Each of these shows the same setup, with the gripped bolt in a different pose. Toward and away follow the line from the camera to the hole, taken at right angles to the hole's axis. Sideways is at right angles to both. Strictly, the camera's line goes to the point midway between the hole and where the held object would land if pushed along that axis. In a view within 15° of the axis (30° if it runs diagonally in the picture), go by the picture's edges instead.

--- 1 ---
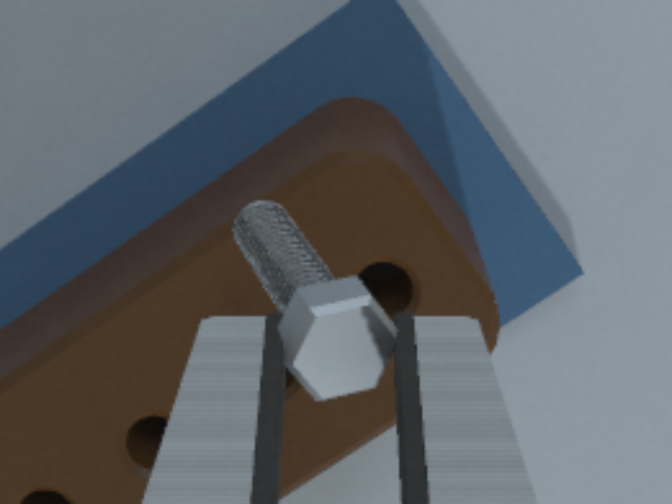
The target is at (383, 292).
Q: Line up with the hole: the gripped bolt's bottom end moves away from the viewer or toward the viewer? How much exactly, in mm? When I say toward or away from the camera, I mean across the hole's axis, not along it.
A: 9.9 mm away
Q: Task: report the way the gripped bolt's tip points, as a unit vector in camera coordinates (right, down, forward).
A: [-0.33, -0.42, 0.85]

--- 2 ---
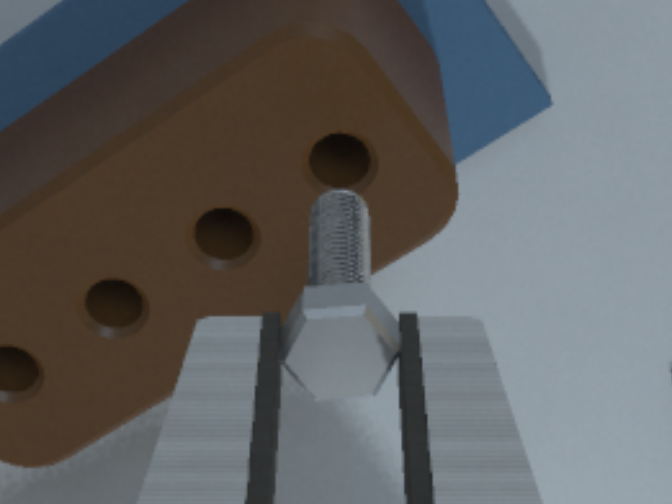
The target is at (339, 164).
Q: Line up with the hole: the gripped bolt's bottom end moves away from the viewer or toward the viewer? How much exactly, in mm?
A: 0.0 mm
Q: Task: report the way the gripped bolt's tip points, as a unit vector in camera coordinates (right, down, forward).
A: [0.00, -0.49, 0.87]

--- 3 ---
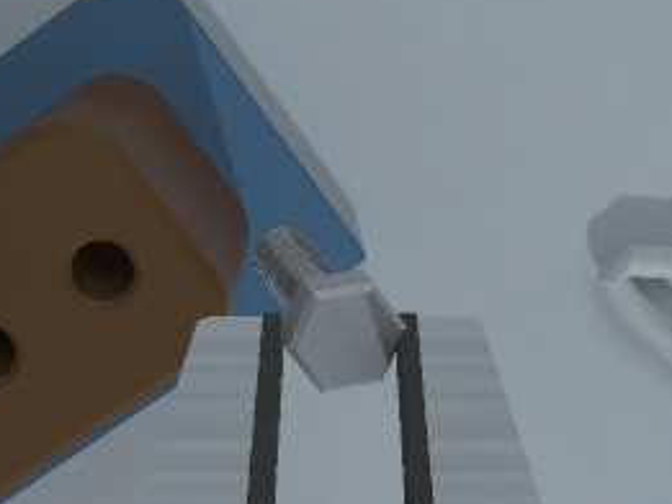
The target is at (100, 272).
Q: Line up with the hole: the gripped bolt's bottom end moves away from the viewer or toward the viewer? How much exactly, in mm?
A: 9.4 mm away
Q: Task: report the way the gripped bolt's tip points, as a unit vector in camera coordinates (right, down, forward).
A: [-0.26, -0.27, 0.93]

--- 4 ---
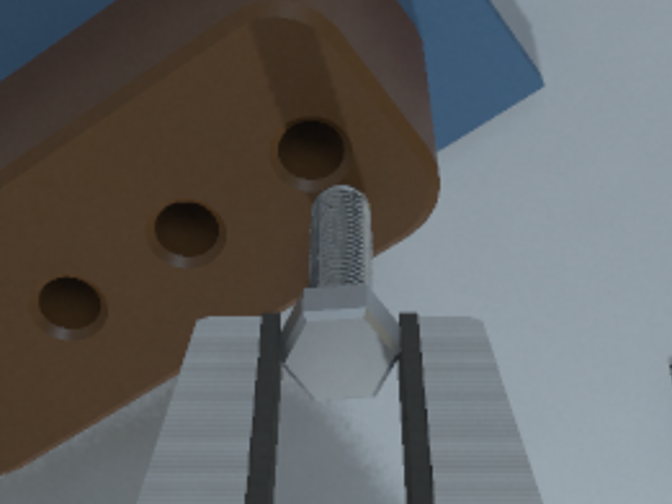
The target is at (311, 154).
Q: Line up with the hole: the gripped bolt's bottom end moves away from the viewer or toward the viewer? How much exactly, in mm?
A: 5.8 mm toward
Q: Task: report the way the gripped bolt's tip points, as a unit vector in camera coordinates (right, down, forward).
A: [0.01, -0.51, 0.86]

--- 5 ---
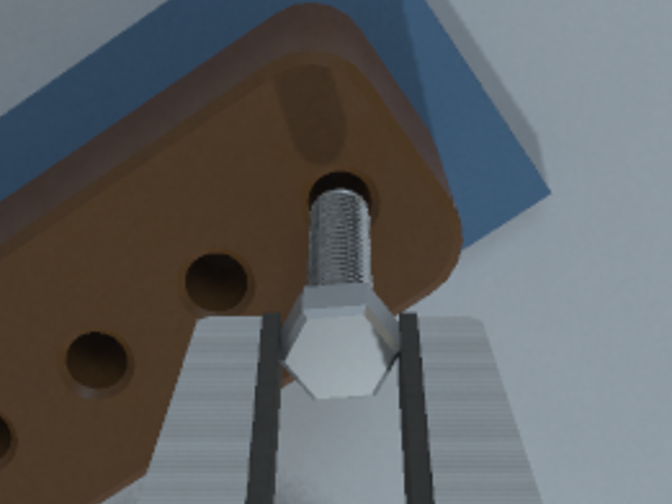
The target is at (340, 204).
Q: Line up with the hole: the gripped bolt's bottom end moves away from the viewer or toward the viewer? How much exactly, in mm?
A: 0.1 mm away
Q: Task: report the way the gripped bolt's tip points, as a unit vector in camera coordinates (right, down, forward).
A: [0.00, -0.49, 0.87]

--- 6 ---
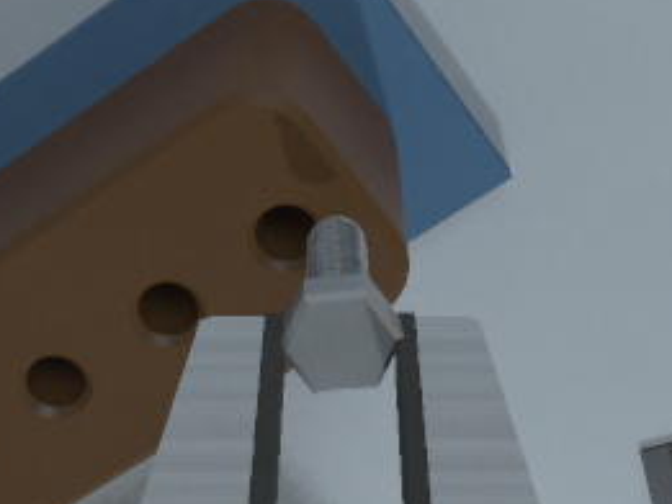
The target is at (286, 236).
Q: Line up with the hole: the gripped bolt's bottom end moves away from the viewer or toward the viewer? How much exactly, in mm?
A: 1.2 mm away
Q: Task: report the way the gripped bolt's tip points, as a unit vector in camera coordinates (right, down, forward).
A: [-0.02, -0.34, 0.94]

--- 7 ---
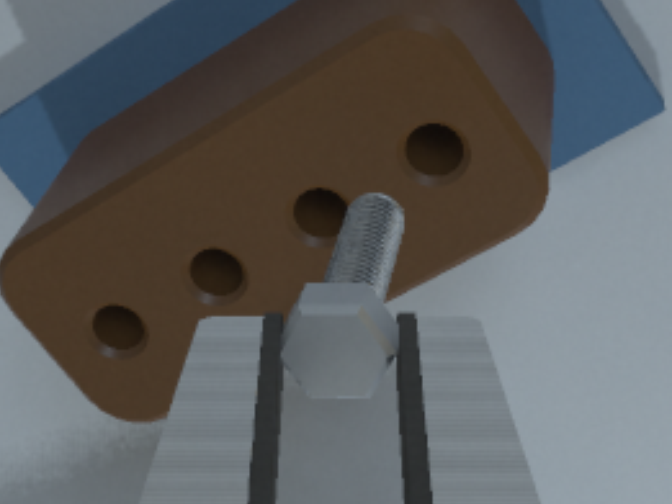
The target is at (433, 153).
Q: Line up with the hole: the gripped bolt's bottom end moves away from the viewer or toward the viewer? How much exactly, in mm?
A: 0.5 mm away
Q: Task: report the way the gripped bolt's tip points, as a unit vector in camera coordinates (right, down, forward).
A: [0.16, -0.47, 0.87]

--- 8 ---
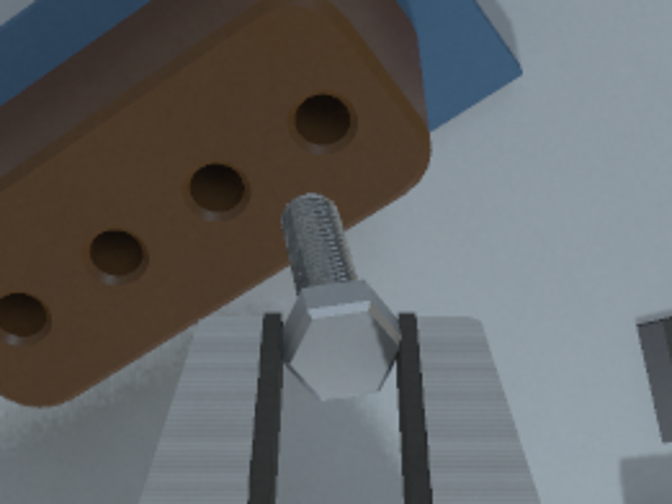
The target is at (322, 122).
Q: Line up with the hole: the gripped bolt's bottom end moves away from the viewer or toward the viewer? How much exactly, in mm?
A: 1.8 mm away
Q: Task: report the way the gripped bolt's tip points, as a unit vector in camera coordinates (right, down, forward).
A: [-0.13, -0.46, 0.88]
